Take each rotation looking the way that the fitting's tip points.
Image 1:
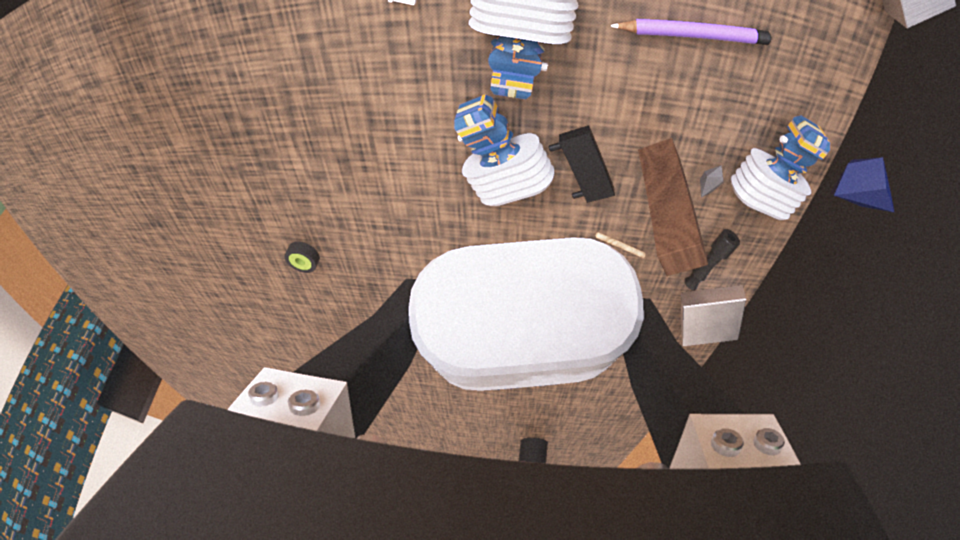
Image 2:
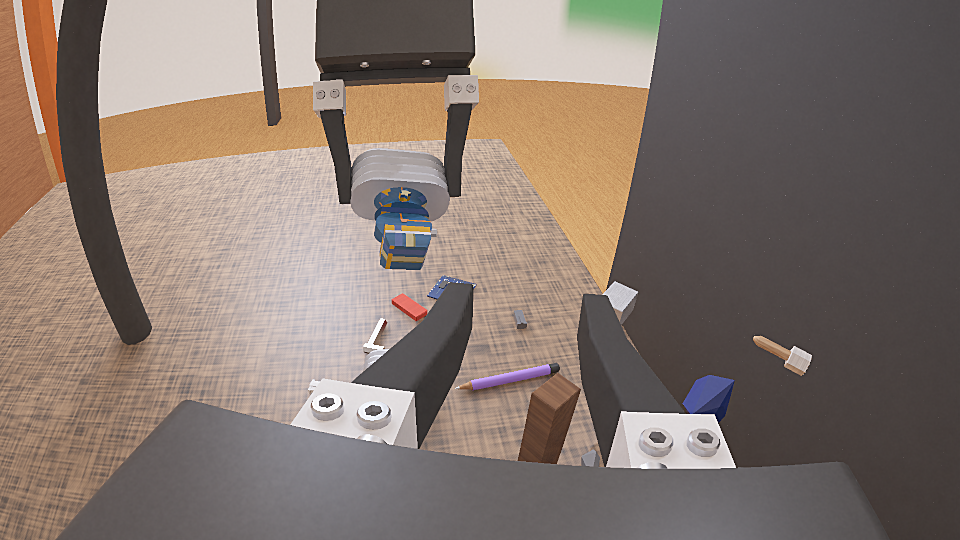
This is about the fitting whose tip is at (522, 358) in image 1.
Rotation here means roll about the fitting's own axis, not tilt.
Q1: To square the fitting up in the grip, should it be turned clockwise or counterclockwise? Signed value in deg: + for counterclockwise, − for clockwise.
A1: -10
